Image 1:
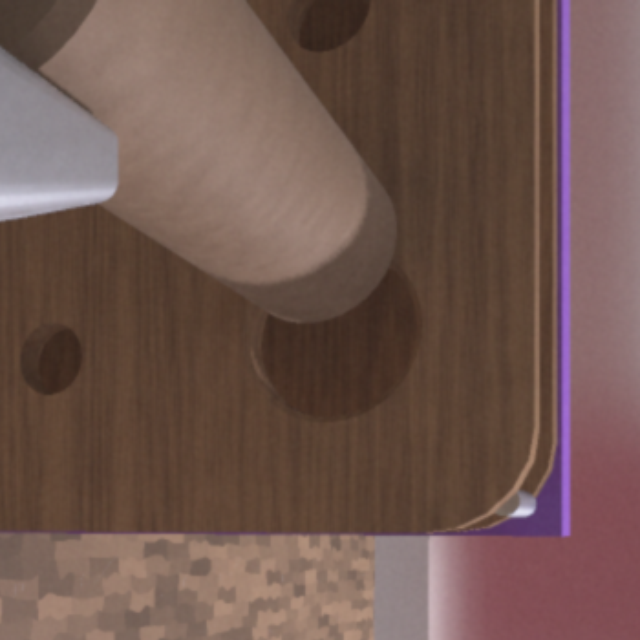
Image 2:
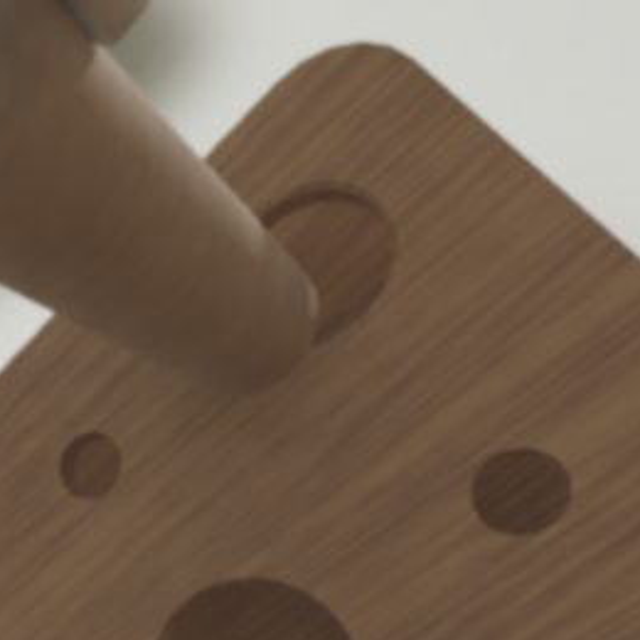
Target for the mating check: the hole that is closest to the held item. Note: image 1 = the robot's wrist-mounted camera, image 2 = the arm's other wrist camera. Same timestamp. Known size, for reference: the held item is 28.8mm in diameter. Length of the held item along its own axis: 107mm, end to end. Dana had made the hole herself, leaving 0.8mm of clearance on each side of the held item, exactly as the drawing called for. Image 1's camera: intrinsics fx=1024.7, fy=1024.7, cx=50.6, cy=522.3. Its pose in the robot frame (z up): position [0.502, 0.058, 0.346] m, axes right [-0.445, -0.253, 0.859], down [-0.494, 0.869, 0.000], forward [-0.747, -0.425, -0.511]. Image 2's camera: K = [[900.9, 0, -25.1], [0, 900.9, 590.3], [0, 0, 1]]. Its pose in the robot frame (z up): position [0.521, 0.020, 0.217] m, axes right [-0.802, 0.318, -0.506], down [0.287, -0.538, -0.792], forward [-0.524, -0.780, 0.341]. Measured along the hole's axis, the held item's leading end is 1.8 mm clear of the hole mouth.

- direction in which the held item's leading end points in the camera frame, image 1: [0.51, 0.03, 0.86]
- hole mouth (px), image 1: (328, 332)
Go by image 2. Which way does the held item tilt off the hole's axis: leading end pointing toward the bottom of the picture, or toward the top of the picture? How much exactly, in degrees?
1° up
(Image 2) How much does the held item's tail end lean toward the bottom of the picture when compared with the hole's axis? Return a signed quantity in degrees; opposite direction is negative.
1
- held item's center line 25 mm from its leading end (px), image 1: (272, 203)
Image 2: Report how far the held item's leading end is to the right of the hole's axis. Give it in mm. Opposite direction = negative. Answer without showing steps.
-11.5
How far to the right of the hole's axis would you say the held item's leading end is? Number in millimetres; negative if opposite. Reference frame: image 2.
-11.5
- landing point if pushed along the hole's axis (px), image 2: (248, 329)
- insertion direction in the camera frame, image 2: [0.54, 0.02, 0.84]
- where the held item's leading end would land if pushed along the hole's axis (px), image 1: (320, 247)
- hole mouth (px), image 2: (306, 266)
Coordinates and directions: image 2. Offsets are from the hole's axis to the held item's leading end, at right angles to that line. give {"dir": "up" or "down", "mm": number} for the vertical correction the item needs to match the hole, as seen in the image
{"dir": "up", "mm": 10.5}
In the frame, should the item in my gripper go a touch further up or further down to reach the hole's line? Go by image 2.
up
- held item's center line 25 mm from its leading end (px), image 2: (201, 293)
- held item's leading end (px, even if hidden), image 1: (317, 245)
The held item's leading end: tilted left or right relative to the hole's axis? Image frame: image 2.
right
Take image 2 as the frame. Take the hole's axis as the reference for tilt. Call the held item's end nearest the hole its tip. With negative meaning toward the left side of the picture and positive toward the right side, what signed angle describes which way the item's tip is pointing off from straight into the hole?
+2°
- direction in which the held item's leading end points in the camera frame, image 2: [0.56, 0.00, 0.83]
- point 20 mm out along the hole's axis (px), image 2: (280, 229)
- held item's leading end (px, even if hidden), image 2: (245, 326)
